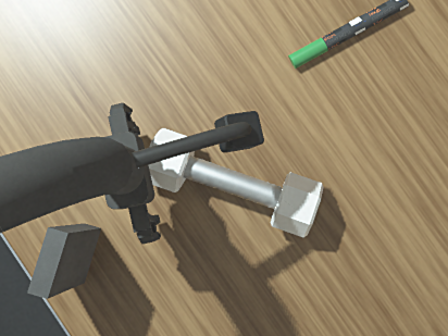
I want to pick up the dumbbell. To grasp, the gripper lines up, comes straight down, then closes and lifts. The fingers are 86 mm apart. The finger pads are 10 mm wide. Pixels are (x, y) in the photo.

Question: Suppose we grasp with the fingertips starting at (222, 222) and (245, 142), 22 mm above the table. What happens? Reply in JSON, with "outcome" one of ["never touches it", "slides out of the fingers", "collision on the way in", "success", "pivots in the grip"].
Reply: {"outcome": "success"}
